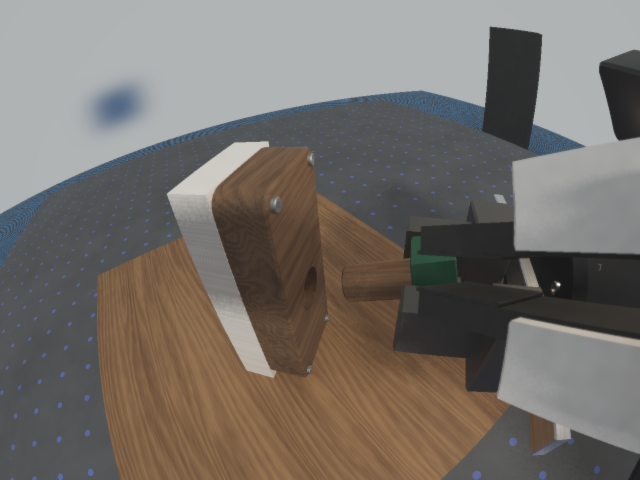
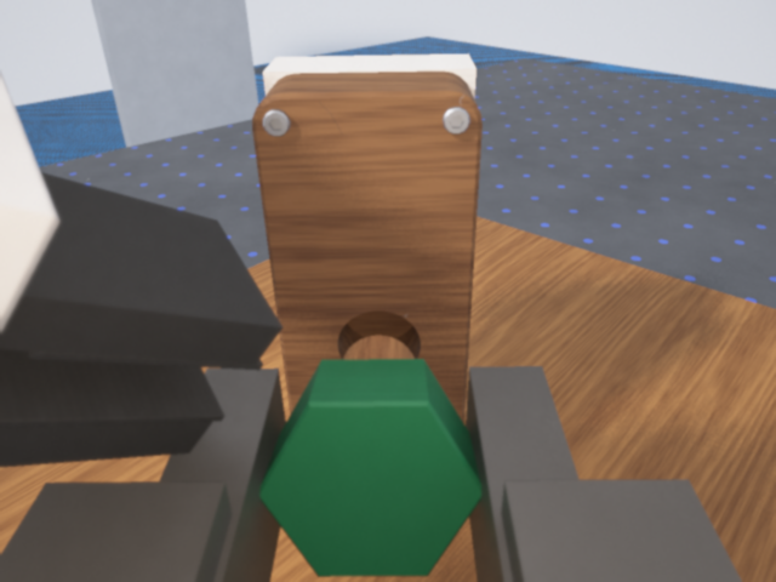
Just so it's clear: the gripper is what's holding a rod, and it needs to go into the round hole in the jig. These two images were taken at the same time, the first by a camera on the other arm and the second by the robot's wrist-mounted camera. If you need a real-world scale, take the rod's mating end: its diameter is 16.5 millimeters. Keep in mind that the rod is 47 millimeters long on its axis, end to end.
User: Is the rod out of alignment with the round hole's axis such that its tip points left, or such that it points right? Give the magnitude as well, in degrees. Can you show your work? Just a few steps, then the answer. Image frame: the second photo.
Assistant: Tip at (378, 369)
30 mm back along its center line: (374, 437)
If it were straight, that would be at (374, 475)
The difference has a component of 1.8 px left
At about 5.74 px/mm, that's 1.8 / 5.74 = 0.3 mm
Its rear end leans asin(0.3 / 30) = 1° that way, so its tip points right
Answer: 1° right
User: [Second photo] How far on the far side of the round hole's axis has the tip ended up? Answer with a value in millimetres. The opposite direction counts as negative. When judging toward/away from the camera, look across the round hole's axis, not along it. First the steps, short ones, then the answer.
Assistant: The second photo: tip at (378, 369), round hole at (379, 345)
The first photo: tip at (347, 283), round hole at (310, 288)
Let g be the gap along the axis, d the offset away from the second photo's camera, and s the offset to the right in the second photo
s ≈ 0.2 mm
In the second photo it looks 5.2 mm out along the axis: 0.59 g + 0.81 d = 5.2
In the first photo it looks 15.7 mm out along the axis: 0.96 g + 0.19 d + 0.19 s = 15.7
Solving: g = 17.6 mm, d = -6.4 mm
Answer: -6.4
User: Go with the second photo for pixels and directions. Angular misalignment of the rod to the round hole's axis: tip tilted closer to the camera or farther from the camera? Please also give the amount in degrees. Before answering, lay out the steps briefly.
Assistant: Tip at (378, 369)
30 mm back along its center line: (374, 437)
If it were straight, that would be at (374, 475)
The difference has a component of 32.9 px closer to the camera
At about 4.13 px/mm, that's 32.9 / 4.13 = 8.0 mm
Its rear end leans asin(8.0 / 30) = 15° that way, so its tip points farther from the camera
Answer: 15° farther
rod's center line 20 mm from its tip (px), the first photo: (392, 279)
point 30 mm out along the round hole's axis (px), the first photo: (375, 297)
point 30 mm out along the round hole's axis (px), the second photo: (375, 431)
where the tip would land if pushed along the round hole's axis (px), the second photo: (380, 324)
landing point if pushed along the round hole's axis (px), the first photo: (309, 278)
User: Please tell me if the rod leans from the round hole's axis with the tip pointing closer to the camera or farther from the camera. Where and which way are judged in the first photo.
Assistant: farther
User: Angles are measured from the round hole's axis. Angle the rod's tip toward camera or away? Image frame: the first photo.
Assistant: toward
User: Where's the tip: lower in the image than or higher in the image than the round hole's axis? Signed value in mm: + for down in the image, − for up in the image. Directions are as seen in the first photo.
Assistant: -4.7
